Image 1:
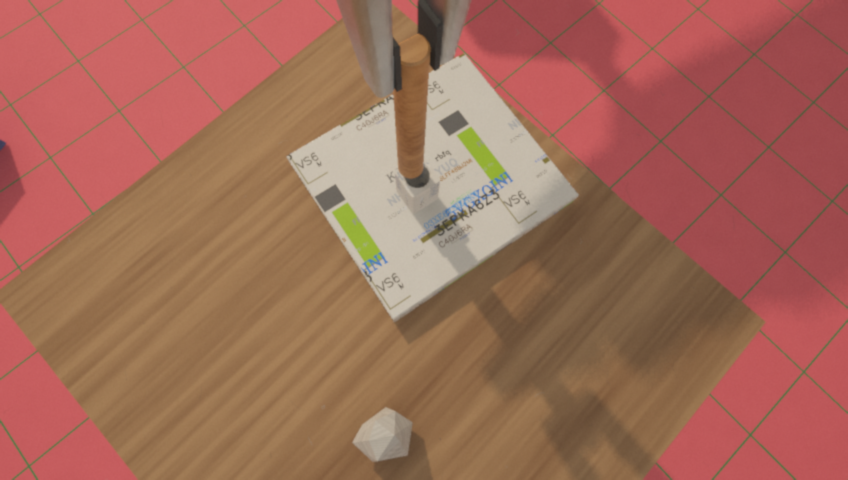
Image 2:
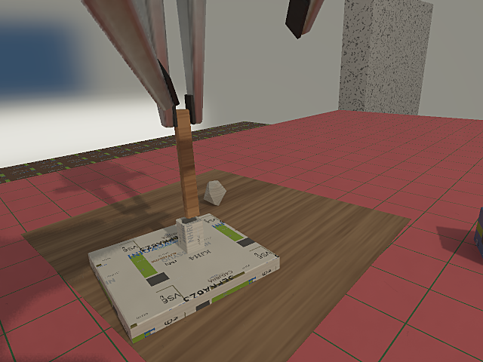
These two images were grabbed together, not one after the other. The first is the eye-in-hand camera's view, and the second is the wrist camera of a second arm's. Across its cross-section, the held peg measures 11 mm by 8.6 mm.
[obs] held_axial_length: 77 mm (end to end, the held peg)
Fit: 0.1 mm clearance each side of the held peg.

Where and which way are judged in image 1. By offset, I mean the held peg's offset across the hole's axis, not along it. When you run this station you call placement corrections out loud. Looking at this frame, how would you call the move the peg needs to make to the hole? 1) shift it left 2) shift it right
2
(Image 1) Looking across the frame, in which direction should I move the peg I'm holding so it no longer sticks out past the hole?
To the right.
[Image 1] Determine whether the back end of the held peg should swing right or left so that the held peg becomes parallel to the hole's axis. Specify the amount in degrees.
0.6° left
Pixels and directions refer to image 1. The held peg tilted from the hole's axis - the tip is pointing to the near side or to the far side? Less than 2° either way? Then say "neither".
neither
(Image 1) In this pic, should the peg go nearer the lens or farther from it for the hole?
Nearer
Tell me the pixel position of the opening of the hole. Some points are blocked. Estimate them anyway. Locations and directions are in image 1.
[417, 175]
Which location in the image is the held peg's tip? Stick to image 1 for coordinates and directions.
[410, 167]
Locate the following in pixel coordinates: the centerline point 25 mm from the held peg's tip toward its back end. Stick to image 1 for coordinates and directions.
[410, 139]
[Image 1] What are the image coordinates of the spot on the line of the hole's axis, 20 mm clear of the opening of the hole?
[417, 155]
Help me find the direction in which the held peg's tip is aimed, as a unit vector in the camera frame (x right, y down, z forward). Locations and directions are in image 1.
[-0.03, 0.27, 0.96]
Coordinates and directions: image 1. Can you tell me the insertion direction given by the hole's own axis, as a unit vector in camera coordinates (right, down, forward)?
[-0.02, 0.27, 0.96]
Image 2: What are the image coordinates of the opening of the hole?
[189, 220]
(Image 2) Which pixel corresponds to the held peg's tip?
[192, 216]
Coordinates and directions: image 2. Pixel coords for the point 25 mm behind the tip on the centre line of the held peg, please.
[188, 184]
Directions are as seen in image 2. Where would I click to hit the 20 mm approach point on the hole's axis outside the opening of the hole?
[186, 195]
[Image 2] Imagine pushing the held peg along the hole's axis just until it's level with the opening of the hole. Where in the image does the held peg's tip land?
[192, 221]
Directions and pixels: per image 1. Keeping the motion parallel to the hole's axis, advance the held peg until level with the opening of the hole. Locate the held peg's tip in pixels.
[410, 171]
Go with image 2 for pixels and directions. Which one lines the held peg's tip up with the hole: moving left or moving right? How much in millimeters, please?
2.6 mm left
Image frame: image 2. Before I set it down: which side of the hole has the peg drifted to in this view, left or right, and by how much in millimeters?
Right, 2.6 millimeters
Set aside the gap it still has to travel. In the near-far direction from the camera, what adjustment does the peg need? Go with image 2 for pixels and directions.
Move it farther from the camera.
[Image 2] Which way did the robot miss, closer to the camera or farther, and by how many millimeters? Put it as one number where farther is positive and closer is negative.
-2.5 mm
